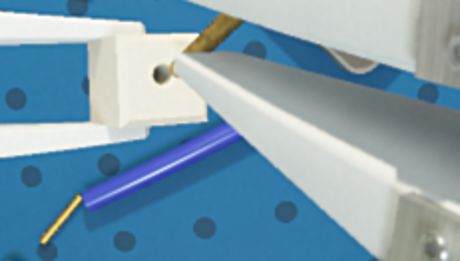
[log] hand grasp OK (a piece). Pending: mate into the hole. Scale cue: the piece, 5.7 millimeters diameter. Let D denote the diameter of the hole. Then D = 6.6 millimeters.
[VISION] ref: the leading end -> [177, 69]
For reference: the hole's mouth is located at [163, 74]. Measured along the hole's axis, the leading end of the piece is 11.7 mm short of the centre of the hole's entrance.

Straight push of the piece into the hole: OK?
Not yet. Swing the piece's rear end 19° down in the image, pivoting on its leading end. Shift the piece 1.3 mm down in the image and 0.7 mm farther from the camera. Then slide it straight in.
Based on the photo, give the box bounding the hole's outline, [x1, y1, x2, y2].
[153, 64, 173, 85]
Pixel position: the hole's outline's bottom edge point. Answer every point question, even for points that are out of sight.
[163, 85]
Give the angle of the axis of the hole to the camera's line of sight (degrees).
24°
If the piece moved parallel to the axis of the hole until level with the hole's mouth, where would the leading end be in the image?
[160, 70]
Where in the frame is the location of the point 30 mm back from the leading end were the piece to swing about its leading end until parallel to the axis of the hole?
[230, 65]
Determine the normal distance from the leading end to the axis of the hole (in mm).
1.4 mm
